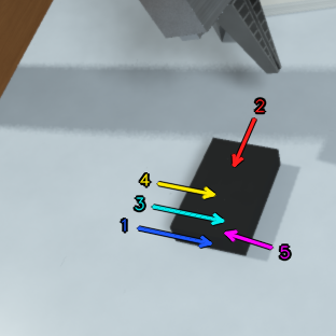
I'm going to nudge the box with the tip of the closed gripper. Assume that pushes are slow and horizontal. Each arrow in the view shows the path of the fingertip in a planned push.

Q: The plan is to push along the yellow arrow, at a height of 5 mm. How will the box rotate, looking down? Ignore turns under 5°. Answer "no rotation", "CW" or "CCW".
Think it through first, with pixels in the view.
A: The push goes from (159, 183) to (213, 194).
In the view, it goes mostly right.
The center of mass is at (228, 193). Projected to the push's height, it's at (229, 197).
The push's line passes through the center of mass.
Pushing right, through the center of mass, slides it with almost no turn.
Answer: no rotation
